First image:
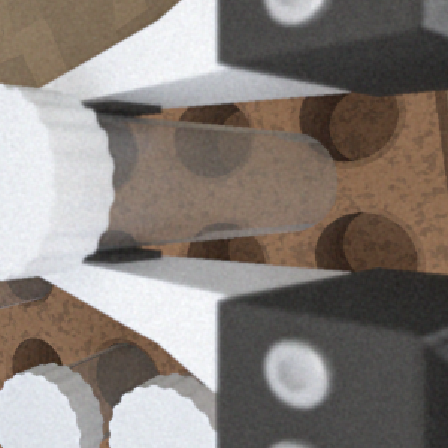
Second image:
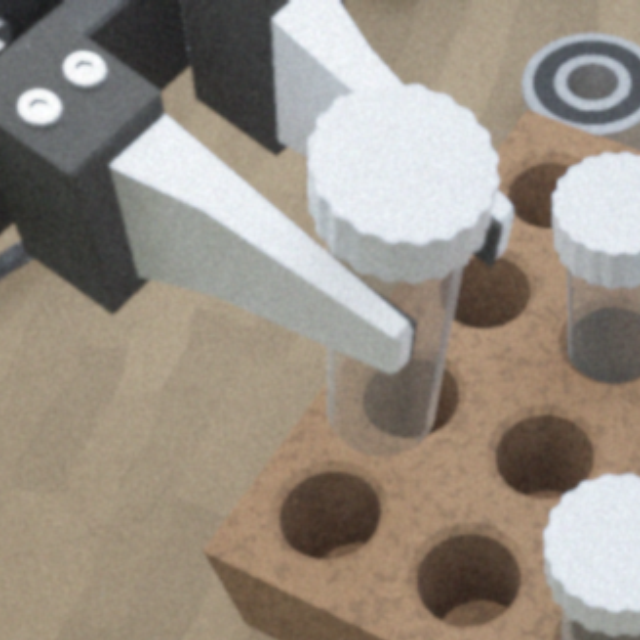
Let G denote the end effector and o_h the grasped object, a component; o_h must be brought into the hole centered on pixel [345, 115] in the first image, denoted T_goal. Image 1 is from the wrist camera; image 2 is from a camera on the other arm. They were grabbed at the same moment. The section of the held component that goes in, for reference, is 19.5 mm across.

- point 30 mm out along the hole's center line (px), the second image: (296, 422)
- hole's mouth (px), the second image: (328, 510)
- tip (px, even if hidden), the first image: (290, 182)
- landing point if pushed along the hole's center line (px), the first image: (317, 181)
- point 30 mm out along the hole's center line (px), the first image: (309, 102)

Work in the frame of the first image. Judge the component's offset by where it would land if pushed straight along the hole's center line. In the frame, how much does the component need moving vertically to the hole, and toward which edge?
14 mm, toward the top edge
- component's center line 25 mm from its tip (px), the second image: (387, 341)

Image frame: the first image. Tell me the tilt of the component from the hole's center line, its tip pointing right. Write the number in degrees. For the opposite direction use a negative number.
13.8

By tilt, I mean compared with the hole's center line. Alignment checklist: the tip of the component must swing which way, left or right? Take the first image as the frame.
left

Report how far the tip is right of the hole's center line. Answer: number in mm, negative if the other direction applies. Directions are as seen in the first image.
-6

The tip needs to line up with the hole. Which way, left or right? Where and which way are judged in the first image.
right
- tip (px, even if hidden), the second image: (380, 410)
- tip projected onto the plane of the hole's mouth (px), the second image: (396, 471)
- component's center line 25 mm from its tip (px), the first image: (214, 182)
